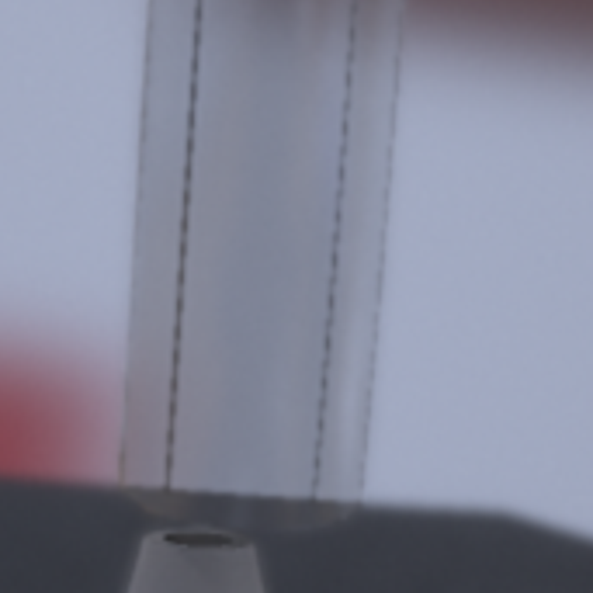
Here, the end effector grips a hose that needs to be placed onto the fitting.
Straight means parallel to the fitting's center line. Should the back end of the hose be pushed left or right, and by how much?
Left, 2°
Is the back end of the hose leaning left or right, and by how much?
Right, 2°
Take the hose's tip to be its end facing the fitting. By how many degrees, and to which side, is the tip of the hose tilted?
2° to the left
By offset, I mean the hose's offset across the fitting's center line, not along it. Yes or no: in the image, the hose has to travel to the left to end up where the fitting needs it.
Yes
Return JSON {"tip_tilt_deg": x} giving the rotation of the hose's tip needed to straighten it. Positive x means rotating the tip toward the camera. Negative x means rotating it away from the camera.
{"tip_tilt_deg": 9}
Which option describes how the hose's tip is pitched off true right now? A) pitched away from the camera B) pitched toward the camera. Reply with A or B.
A
